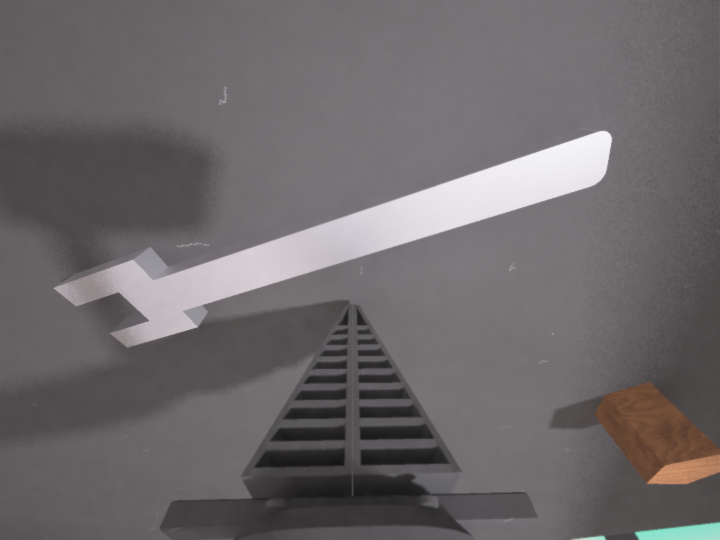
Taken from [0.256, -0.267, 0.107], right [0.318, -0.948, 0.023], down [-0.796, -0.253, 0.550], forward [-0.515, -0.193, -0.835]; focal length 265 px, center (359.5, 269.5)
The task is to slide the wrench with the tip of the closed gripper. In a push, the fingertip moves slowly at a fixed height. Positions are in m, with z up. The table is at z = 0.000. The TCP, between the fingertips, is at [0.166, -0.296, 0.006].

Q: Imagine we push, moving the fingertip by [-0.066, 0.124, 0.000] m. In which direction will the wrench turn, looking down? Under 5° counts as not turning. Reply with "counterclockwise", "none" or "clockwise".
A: none
